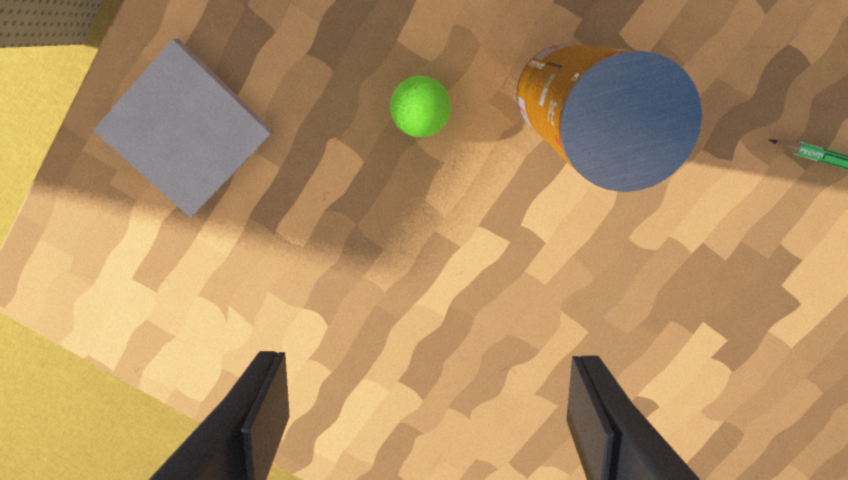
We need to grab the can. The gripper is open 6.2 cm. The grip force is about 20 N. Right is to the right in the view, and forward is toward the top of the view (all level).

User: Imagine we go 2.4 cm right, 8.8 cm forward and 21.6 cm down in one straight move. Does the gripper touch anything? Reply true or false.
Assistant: true
